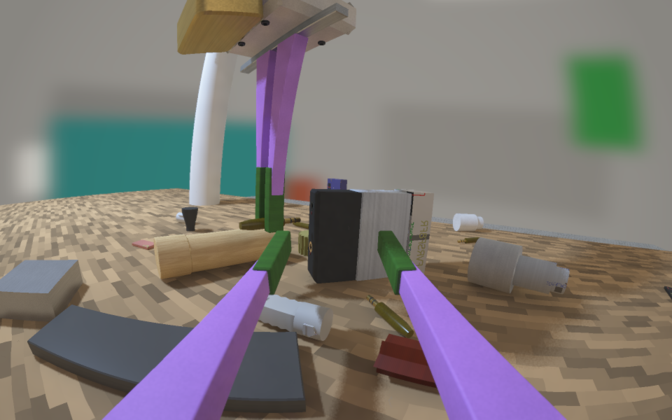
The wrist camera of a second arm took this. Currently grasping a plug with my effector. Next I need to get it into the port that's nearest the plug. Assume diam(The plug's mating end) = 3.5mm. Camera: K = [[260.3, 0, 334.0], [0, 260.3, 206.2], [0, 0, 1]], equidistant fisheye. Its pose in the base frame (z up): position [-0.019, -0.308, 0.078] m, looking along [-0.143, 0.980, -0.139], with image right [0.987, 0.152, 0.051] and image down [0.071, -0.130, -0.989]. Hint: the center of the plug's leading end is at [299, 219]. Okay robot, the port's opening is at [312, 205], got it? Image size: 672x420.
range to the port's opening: 17.9 cm

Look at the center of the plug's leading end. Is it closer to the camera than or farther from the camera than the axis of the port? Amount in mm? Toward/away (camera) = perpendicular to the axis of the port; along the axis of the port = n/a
Unclear from this view: somewhere between 2.0 mm closer and 10.0 mm farther. A closer look or another angle would help.
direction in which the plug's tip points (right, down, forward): [0.74, -0.06, 0.67]

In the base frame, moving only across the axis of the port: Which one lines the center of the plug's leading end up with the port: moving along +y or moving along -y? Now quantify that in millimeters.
Can't tell exactly from this view: probably between 10.0 mm -y and 3.0 mm +y. A closer look or another angle would help.
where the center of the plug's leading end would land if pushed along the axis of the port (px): [311, 219]

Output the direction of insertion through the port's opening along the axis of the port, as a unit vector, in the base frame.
[0.89, 0.45, 0.00]
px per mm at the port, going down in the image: 1.5
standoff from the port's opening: 8.3 mm
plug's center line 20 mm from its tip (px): [274, 222]

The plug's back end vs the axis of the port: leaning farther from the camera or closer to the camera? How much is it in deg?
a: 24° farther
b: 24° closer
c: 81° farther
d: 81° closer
b

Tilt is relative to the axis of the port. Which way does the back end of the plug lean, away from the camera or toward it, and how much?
Toward the camera, 24 degrees.

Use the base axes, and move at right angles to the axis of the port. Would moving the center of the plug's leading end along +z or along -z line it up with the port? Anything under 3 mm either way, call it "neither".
+z
